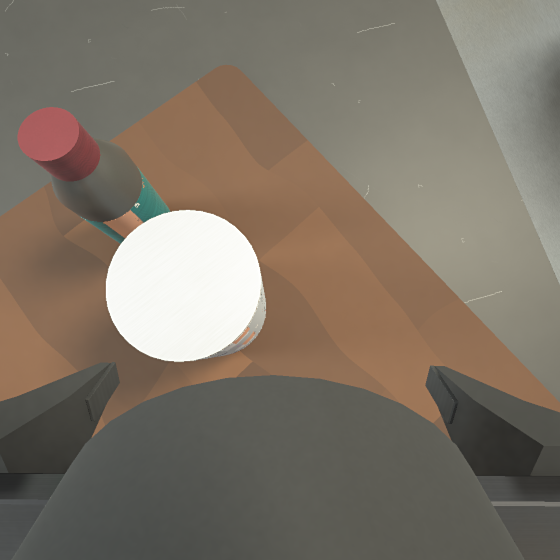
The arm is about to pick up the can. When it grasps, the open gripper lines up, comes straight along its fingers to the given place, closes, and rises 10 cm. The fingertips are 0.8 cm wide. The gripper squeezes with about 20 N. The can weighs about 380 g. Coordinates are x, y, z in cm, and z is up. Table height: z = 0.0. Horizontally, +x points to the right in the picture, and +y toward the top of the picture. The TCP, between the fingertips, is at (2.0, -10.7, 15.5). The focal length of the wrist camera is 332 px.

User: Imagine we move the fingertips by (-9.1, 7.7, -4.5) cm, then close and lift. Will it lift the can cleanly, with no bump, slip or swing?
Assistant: No.
